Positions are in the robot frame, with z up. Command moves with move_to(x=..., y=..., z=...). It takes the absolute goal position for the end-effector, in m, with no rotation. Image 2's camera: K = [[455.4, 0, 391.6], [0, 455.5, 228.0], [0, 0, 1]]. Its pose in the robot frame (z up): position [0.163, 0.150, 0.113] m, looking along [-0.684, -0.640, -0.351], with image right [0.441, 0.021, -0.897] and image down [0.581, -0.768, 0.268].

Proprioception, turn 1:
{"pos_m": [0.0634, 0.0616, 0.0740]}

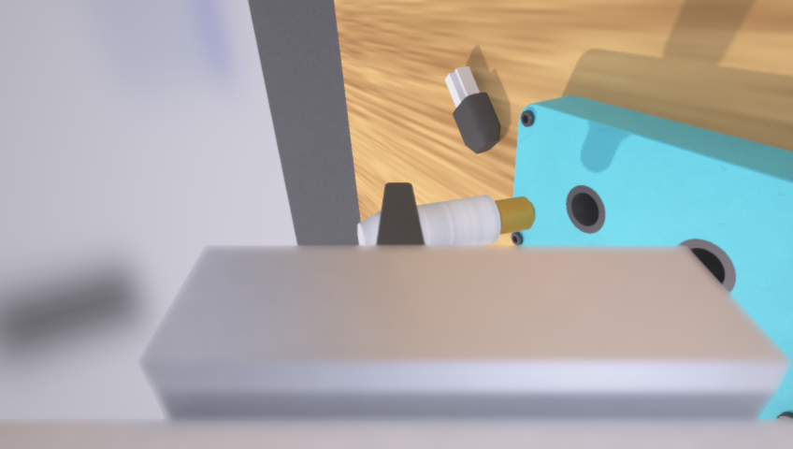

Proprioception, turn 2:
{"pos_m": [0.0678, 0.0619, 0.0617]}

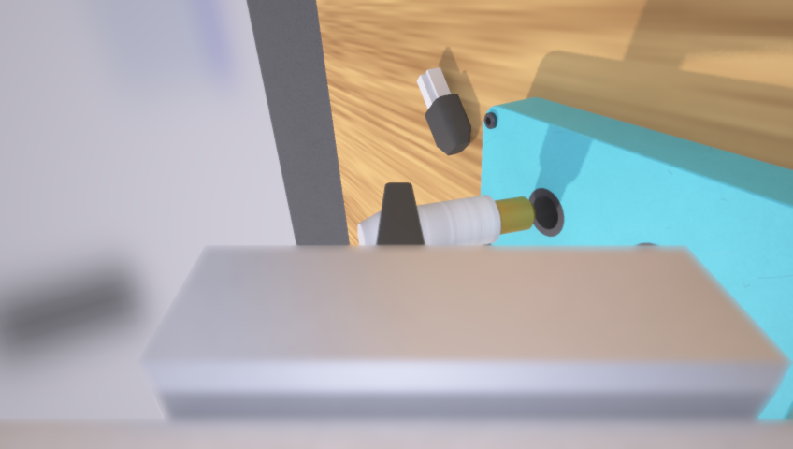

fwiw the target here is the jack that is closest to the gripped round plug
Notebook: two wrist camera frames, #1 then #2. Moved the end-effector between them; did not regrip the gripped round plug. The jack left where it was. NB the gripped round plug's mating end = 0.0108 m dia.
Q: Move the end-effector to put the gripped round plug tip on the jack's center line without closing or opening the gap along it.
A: move_to(x=0.0703, y=0.0621, z=0.0617)
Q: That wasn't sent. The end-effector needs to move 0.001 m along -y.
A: move_to(x=0.0678, y=0.0609, z=0.0617)
